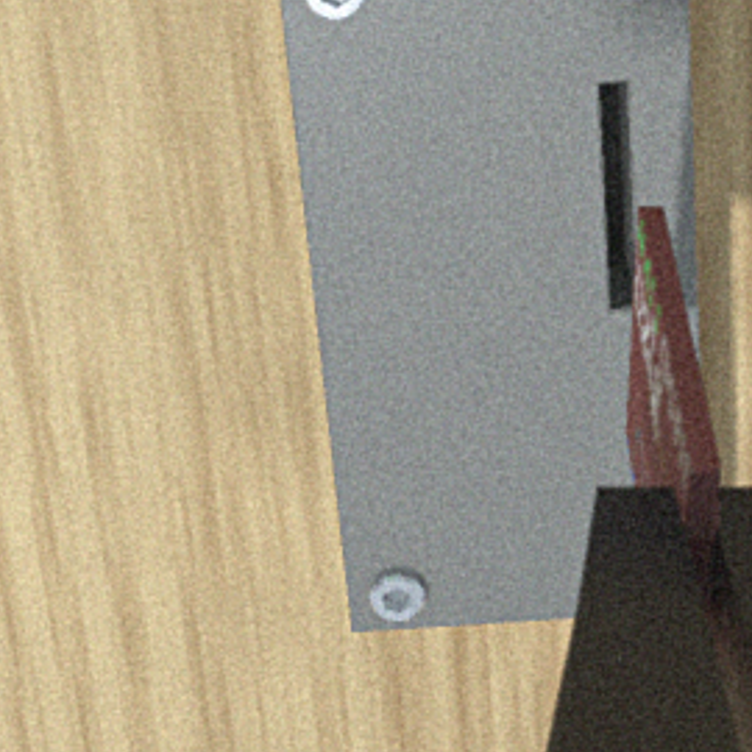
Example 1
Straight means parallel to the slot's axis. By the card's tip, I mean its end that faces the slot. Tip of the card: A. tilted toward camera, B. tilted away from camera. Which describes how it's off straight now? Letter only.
A

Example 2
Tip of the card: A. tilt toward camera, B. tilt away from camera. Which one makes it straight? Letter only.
B

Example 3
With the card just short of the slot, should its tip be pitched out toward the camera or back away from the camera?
Back away from the camera

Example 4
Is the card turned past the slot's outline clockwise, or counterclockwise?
clockwise

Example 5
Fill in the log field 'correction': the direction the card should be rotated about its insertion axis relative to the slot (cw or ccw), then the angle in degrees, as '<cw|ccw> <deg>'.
ccw 4

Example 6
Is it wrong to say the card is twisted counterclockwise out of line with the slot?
Yes

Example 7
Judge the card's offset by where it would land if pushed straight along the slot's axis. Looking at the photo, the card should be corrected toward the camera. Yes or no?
Yes
